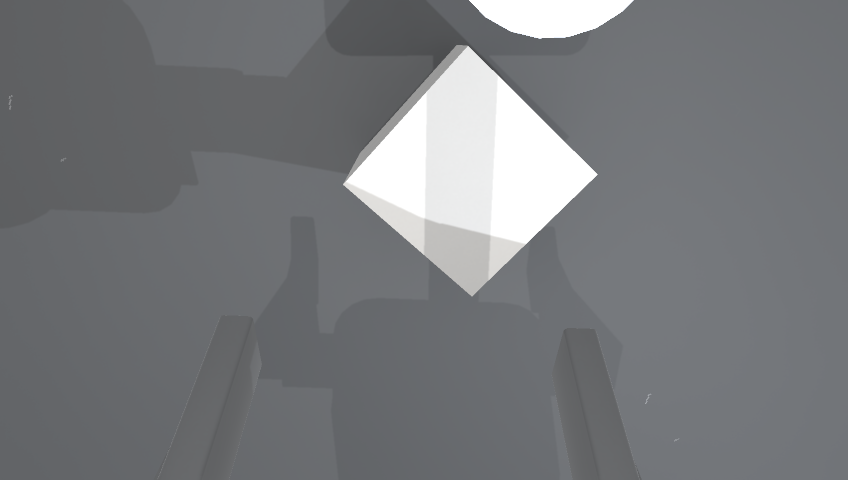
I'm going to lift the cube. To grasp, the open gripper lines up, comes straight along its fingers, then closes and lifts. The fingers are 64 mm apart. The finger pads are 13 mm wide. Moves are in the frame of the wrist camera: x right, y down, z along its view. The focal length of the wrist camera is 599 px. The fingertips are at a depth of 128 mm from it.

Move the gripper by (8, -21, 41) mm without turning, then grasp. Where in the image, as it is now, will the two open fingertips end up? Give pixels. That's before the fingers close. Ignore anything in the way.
(325, 243) and (552, 252)

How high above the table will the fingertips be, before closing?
15 mm

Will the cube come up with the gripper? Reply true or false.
false

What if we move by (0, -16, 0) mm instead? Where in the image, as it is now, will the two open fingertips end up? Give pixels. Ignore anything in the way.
(258, 266) and (556, 277)

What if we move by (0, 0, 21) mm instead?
(283, 326) and (539, 335)

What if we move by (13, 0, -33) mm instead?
(281, 376) and (682, 390)

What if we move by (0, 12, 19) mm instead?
(280, 374) and (539, 383)

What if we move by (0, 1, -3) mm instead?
(254, 345) and (559, 356)

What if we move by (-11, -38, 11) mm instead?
(224, 168) and (498, 179)

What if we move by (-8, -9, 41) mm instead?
(269, 283) and (495, 292)
